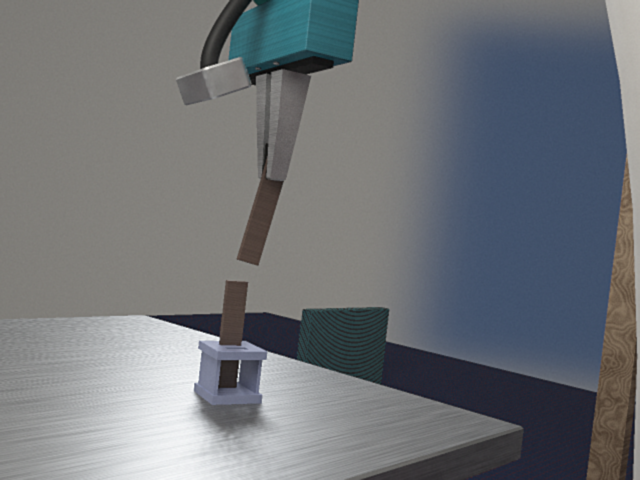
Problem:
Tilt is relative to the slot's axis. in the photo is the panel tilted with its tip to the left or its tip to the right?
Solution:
left

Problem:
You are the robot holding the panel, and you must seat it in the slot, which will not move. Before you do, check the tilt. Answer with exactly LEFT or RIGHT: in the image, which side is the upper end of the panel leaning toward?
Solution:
RIGHT

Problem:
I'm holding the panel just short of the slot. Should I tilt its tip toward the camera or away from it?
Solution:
Away from the camera.

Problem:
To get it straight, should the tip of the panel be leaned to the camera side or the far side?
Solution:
Lean it 4° to the far side.

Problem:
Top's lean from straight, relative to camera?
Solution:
4° away from the camera.
